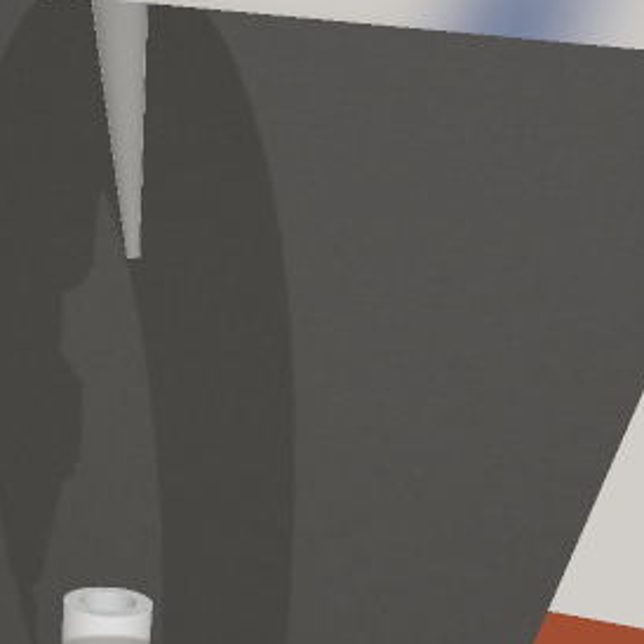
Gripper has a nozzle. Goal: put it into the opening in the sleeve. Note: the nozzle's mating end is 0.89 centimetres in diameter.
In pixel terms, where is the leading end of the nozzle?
(133, 257)
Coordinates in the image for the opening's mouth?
(108, 601)
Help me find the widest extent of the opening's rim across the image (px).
56 px
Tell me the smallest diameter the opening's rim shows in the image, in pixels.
18 px
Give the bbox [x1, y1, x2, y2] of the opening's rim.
[80, 592, 135, 610]
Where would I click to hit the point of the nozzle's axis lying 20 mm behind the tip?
(123, 74)
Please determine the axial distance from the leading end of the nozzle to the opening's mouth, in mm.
51 mm
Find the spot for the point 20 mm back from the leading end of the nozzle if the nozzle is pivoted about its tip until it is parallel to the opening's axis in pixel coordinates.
(144, 80)
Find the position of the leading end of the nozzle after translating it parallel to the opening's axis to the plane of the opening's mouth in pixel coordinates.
(111, 602)
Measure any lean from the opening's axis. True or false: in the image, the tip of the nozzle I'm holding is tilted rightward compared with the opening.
True
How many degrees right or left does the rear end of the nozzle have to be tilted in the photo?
8° right.
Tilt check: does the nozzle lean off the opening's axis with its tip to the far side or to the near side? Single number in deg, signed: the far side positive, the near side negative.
9
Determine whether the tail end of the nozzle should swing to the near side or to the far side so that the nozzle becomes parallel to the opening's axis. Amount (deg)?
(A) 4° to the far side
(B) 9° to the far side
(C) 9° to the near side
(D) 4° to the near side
B
